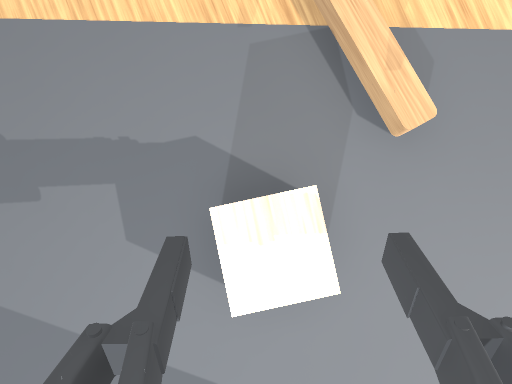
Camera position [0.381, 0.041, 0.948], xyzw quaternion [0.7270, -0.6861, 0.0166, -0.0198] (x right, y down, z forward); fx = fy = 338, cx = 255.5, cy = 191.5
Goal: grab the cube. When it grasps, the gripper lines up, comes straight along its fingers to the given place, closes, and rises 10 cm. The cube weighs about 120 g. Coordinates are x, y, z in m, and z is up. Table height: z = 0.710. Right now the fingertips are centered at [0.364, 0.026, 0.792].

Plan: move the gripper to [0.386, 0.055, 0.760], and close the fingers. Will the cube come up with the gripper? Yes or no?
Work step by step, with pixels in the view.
Open fingertips: [151, 200] and [312, 197]
Their height above the table: 0.050 m
Way in: a finger hits the cube at [325, 226].
Answer: No

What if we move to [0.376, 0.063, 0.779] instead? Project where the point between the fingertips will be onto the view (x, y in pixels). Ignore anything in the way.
[211, 217]
